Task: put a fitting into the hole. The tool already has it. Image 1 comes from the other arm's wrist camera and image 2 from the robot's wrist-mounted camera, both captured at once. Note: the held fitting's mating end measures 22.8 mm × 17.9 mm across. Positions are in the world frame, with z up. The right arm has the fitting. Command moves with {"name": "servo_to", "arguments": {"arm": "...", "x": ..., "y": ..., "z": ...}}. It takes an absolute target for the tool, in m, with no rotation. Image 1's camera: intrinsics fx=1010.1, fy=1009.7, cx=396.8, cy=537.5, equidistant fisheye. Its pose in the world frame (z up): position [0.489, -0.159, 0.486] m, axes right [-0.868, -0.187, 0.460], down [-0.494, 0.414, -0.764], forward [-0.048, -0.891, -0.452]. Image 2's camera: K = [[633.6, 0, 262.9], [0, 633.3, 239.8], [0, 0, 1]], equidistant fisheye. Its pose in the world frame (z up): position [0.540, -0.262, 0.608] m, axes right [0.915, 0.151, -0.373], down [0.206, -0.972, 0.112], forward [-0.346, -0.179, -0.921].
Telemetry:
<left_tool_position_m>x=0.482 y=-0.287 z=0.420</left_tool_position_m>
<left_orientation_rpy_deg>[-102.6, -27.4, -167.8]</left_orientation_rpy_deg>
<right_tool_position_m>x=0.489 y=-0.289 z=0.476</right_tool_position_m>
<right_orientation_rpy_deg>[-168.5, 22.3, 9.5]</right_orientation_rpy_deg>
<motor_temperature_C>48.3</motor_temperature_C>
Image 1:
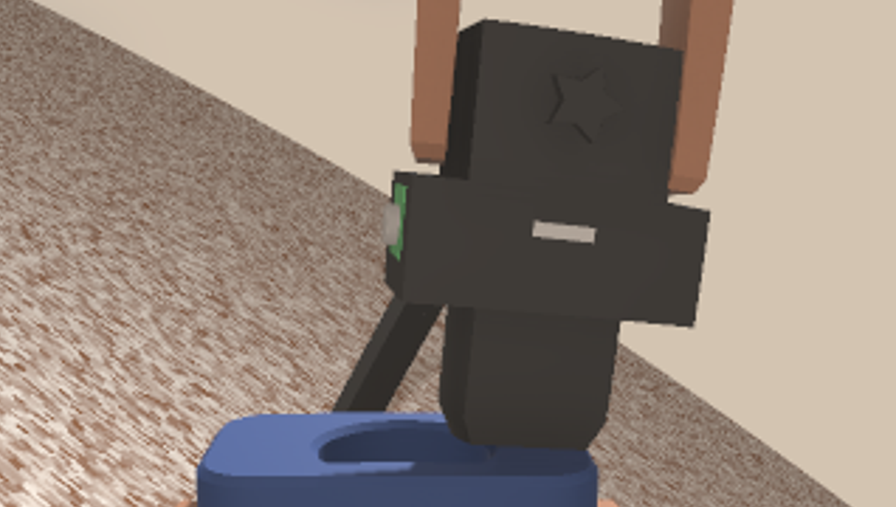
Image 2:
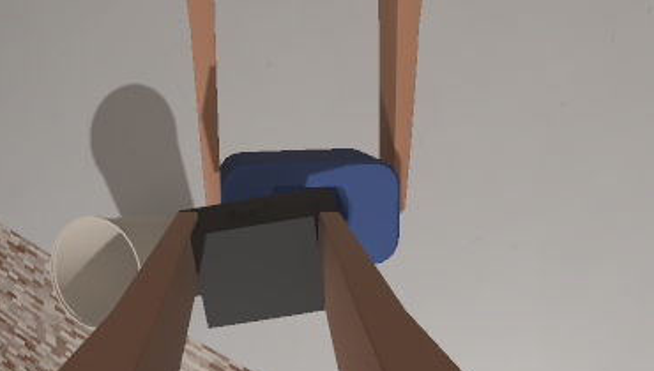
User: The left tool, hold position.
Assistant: {"name": "servo_to", "arguments": {"arm": "left", "x": 0.482, "y": -0.287, "z": 0.420}}
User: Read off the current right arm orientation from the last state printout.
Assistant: [-168.5, 22.3, 9.5]
